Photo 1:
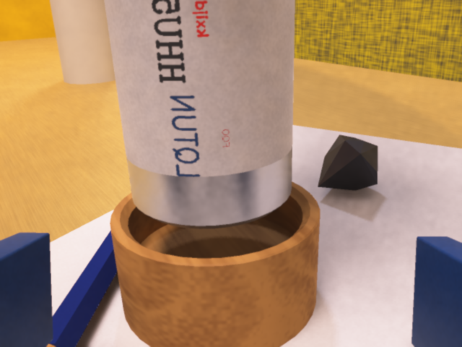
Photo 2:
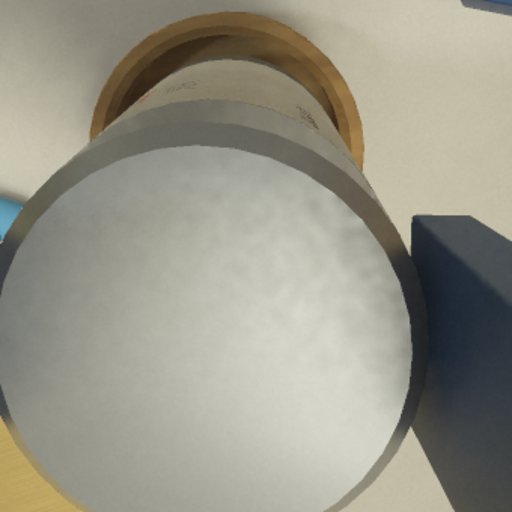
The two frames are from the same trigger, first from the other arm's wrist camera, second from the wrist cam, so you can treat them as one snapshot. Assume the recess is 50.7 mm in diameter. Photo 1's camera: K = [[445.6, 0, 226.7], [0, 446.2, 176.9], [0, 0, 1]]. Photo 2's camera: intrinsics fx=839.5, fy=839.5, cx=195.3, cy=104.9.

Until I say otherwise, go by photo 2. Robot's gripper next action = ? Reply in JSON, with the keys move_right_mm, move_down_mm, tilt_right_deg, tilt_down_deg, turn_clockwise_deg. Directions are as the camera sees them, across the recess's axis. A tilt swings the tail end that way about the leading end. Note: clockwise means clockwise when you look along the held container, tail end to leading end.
{"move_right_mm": -1.4, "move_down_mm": -0.8, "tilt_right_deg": -1, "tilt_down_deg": 0, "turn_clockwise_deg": 0}

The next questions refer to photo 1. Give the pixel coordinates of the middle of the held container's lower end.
(212, 193)

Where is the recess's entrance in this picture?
(215, 206)

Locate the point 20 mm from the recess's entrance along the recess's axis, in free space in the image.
(211, 141)

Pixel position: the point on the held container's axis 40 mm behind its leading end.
(203, 47)

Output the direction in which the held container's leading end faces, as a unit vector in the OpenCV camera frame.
[0.04, 0.92, 0.39]

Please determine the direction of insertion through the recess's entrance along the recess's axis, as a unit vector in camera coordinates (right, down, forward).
[0.04, 0.92, 0.38]

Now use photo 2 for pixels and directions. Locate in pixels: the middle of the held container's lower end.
(230, 159)

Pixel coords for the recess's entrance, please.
(224, 151)

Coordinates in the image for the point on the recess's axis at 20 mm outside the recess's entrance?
(219, 169)

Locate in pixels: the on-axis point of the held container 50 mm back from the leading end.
(220, 221)

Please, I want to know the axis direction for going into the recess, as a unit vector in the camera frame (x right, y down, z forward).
[0.08, -0.12, 0.99]

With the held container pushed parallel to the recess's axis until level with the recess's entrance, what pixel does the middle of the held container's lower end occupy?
(231, 155)

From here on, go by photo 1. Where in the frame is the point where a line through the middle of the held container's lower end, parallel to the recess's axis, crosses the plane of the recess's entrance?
(213, 209)
